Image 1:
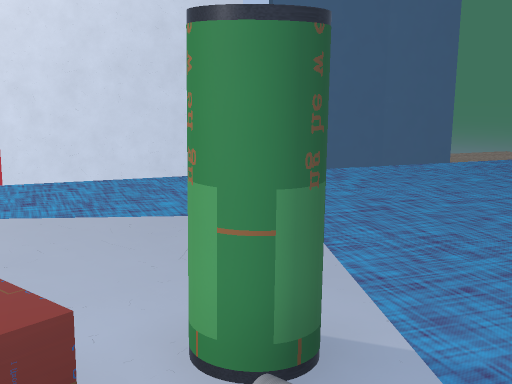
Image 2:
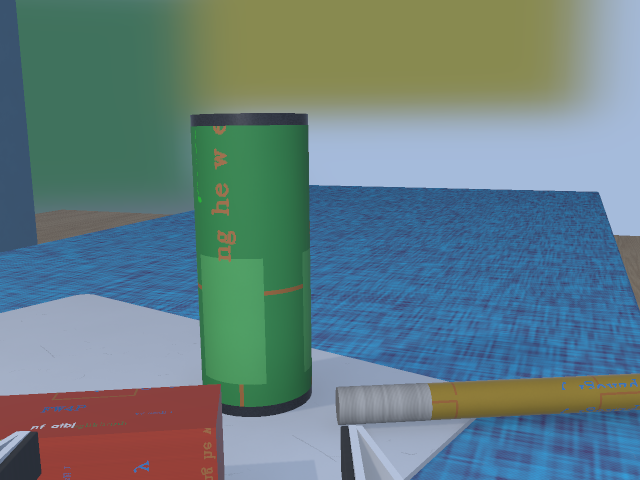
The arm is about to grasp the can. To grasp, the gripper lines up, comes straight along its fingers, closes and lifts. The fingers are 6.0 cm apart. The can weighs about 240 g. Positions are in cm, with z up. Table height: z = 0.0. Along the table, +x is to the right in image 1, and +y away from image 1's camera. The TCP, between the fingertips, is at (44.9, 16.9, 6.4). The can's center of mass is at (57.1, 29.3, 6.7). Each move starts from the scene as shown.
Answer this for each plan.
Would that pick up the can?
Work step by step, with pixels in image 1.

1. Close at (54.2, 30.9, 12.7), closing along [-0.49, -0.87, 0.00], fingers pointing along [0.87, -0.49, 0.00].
Open fingertips: (134, 27) and (225, 37)
Their height above the table: 12.7 cm
Way in: clear.
Between the pads: nothing. They close 0.7 cm short of it.
Answer: No.

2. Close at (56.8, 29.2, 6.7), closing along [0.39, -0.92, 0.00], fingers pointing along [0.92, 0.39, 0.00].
Open fingertips: (221, 179) and (281, 207)
Their height above the table: 6.7 cm
Way in: clear.
The fingers overlap it by 2.3 cm from their tips.
Width at the pads: 5.1 cm
Once gripped, the pads press on it about 10° from head-on.
Weight: about 240 g
Center of mass: (256, 191)
The pads can hold that.
Answer: Yes.

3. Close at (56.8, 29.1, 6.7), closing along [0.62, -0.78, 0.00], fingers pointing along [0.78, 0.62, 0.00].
Open fingertips: (203, 181) and (299, 206)
Their height above the table: 6.7 cm
Way in: clear.
The fingers overlap it by 2.2 cm from their tips.
Width at the pads: 5.1 cm
Once gripped, the pads press on it about 10° from head-on.
Weight: about 240 g
Center of mass: (256, 191)
The pads can hold that.
Answer: Yes.

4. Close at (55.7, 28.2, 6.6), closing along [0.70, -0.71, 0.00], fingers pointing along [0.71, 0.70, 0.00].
Open fingertips: (167, 187) and (274, 212)
Their height above the table: 6.6 cm
Way in: clear.
The fingers overlap it by 0.8 cm from their tips.
They only catch its edge, so the first finger pushes it aside.
Answer: No.

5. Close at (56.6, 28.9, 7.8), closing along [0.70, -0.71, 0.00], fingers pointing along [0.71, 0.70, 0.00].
Open fingertips: (193, 156) and (303, 174)
Their height above the table: 7.8 cm
Way in: clear.
The fingers overlap it by 2.0 cm from their tips.
Width at the pads: 5.0 cm
Once gripped, the pads press on it about 15° from head-on.
Weight: about 240 g
Center of mass: (256, 191)
The pads can hold that.
Answer: Yes.

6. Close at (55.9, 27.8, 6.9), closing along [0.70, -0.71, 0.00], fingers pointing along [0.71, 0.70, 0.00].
Open fingertips: (171, 183) and (282, 208)
Their height above the table: 6.9 cm
Way in: clear.
The fingers overlap it by 0.6 cm from their tips.
They only catch its edge, so the first finger pushes it aside.
Answer: No.
